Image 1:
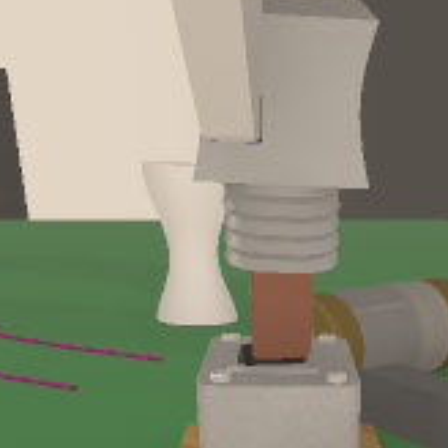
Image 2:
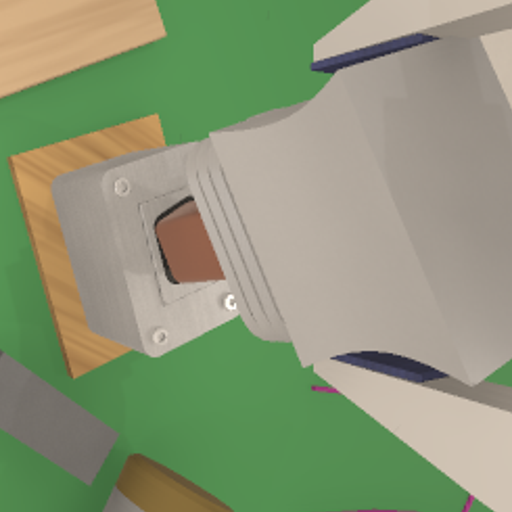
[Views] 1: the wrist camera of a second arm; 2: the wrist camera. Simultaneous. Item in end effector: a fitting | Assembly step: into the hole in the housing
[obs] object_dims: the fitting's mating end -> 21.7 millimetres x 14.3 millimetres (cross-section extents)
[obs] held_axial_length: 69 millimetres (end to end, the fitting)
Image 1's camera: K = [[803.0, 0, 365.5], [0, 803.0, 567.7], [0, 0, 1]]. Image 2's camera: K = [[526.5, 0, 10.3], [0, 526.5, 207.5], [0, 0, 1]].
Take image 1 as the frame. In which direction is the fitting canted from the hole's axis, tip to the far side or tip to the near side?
Far side
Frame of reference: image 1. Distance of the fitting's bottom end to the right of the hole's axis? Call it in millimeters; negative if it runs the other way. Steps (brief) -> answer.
Tip at (282, 342), hole at (272, 354)
Gap along the axis ≈ 3.0 mm
Pushed straight in, it lands at (282, 354)
Its miss has a component of 9.7 px right
Scale that way ≈ 4.02 px/mm
Offset = 9.7 / 4.02 = 2.4 mm
Answer: 2.4
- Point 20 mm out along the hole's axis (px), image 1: (270, 269)
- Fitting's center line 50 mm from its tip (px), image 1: (281, 115)
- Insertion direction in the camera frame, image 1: [-0.03, 0.89, 0.46]
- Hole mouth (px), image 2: (183, 243)
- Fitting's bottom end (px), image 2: (184, 246)
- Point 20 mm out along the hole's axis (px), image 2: (240, 248)
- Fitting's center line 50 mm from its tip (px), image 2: (354, 213)
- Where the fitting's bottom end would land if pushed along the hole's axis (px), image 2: (176, 245)
